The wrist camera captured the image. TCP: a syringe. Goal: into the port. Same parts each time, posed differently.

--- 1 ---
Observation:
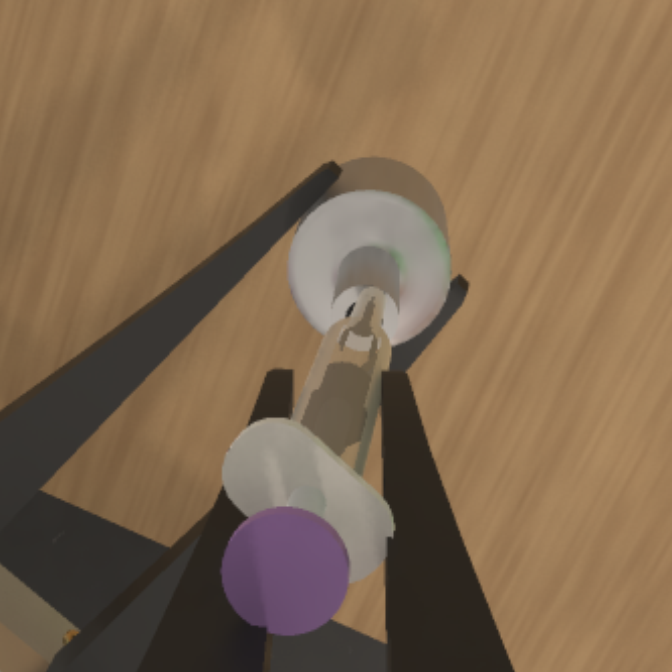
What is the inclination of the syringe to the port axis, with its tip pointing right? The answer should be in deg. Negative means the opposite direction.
+3.5

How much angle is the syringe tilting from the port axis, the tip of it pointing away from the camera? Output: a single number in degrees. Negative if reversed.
+1.0

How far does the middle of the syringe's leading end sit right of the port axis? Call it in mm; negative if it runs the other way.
+1

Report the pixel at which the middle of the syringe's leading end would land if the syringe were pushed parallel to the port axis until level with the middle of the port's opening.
(372, 298)

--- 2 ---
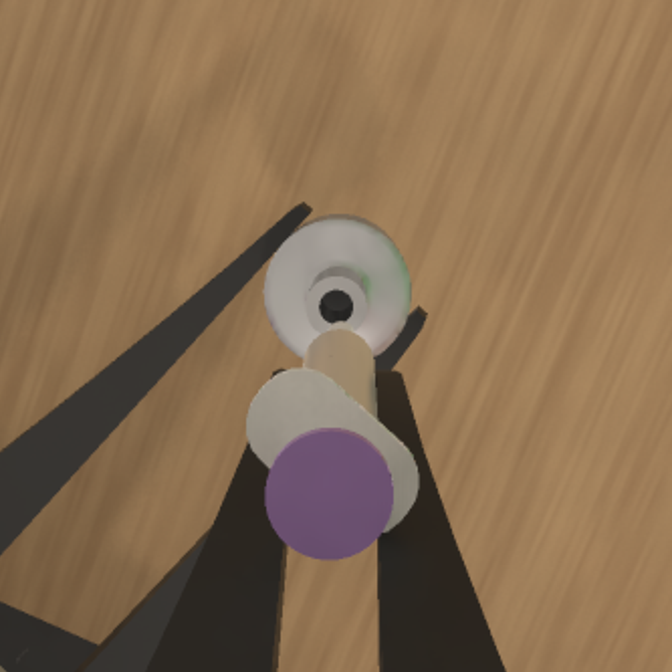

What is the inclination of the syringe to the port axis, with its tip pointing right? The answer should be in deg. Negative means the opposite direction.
+0.2

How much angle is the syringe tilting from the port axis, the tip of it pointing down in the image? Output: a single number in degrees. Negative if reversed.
-2.1

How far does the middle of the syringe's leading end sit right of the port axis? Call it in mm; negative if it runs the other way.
+1

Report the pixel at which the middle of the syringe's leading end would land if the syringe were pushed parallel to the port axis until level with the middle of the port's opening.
(342, 316)

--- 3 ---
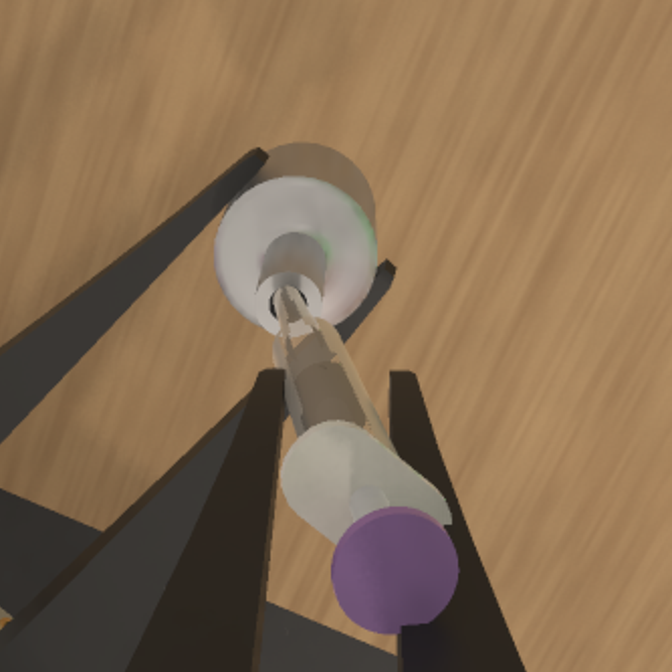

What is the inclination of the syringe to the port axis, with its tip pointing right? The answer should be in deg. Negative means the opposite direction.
-8.4

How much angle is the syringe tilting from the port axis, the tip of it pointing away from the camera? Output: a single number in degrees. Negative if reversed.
+3.3

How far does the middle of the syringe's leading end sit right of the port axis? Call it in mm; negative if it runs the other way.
0

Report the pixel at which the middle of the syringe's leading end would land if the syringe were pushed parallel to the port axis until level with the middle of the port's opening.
(287, 294)

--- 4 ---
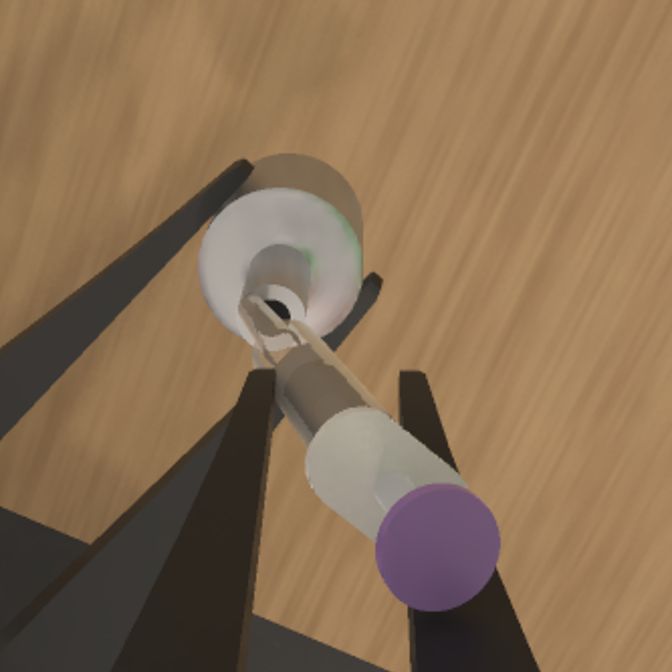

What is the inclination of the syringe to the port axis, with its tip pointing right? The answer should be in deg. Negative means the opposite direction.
-13.7

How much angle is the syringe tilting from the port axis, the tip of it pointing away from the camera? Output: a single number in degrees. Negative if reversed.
+6.5

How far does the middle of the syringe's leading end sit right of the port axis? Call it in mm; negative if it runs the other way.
-3

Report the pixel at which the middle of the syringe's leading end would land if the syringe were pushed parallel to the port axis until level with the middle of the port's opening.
(251, 307)

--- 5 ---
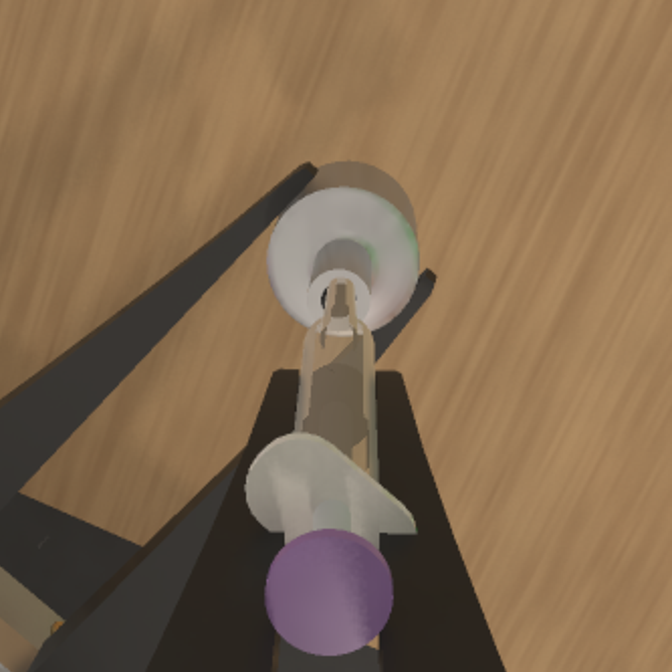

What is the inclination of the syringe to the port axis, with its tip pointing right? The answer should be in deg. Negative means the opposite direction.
-1.0

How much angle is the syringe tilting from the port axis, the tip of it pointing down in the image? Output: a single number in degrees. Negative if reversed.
-2.7

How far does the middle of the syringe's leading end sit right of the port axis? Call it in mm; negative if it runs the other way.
+1

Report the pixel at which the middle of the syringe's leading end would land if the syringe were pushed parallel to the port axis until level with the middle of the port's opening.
(344, 262)

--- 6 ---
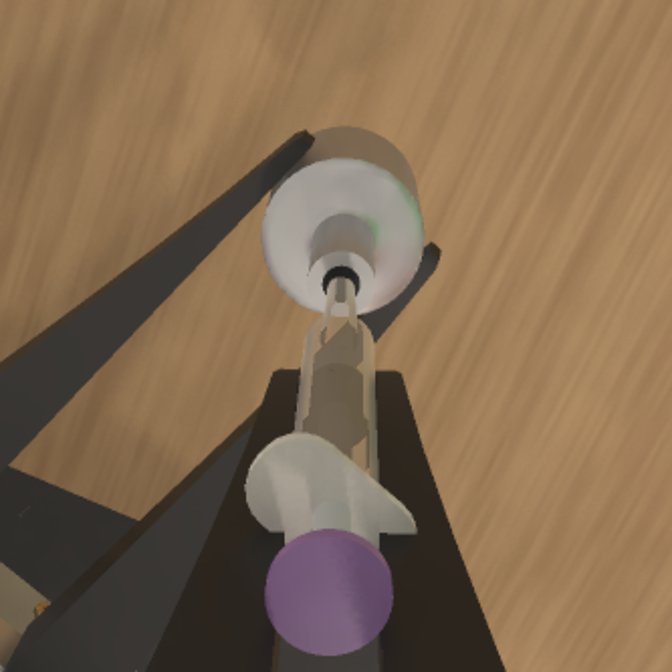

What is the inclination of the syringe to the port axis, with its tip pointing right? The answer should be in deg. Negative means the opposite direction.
0.0

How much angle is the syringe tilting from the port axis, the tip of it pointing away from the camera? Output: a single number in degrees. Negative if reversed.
0.0

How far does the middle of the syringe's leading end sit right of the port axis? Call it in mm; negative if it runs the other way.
0

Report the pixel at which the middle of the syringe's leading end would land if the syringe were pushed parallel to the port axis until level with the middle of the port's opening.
(341, 284)

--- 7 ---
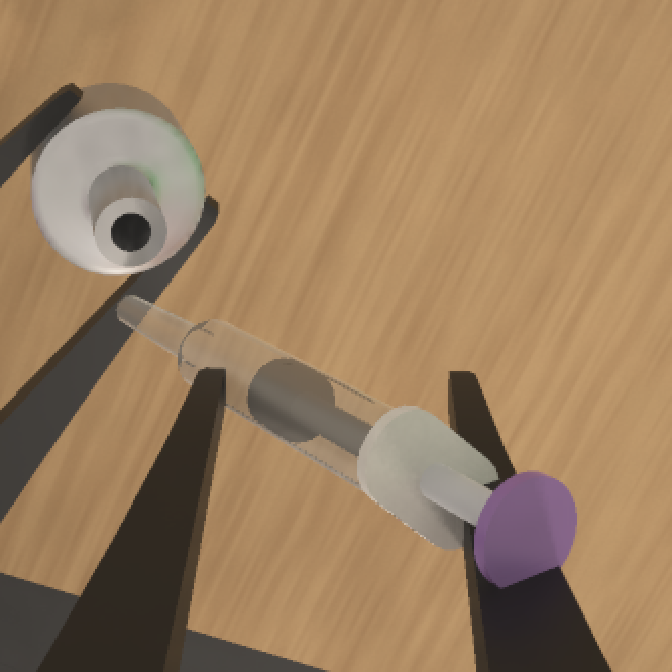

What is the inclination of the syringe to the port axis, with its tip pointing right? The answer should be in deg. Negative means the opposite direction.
-19.9

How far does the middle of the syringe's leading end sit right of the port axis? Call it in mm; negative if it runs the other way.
-3

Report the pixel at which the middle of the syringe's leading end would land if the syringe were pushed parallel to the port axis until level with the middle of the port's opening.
(129, 307)

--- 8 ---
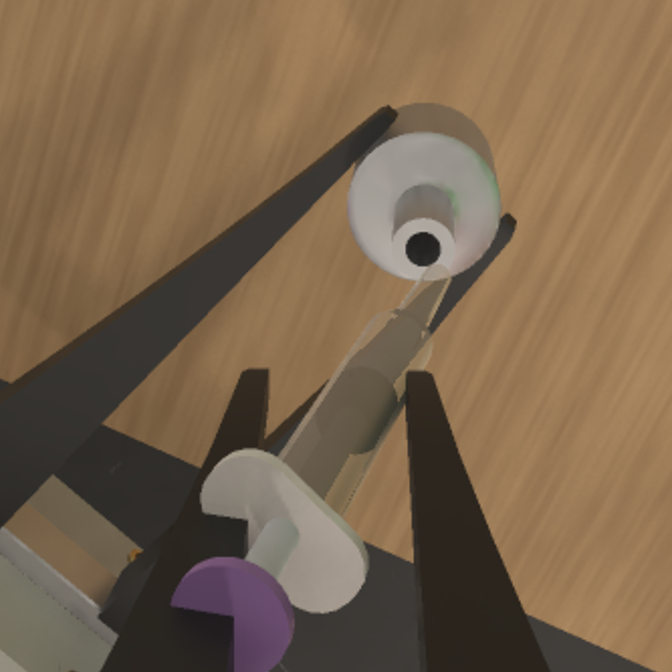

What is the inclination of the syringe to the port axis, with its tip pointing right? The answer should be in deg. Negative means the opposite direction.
+12.0

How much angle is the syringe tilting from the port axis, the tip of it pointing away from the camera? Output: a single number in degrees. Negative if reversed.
-3.0

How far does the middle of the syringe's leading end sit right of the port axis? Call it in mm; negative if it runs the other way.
+2

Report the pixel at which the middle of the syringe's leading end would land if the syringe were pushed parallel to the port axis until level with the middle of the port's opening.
(436, 241)
